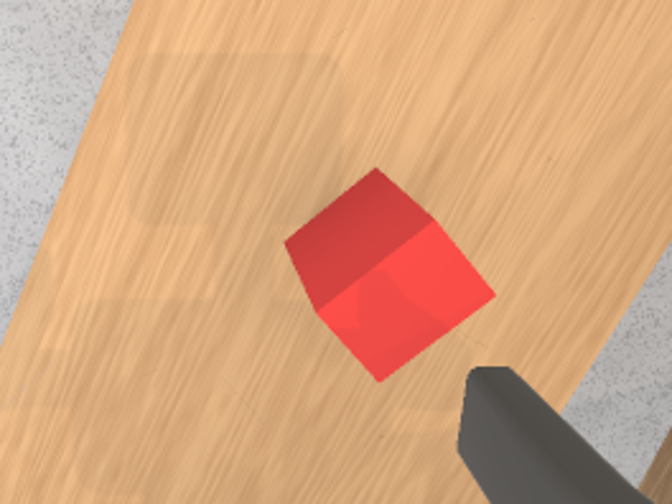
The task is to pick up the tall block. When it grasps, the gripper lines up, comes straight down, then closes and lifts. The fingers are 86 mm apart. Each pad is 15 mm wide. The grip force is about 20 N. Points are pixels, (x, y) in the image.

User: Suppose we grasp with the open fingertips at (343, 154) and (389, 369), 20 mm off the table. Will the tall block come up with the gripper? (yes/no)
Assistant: yes
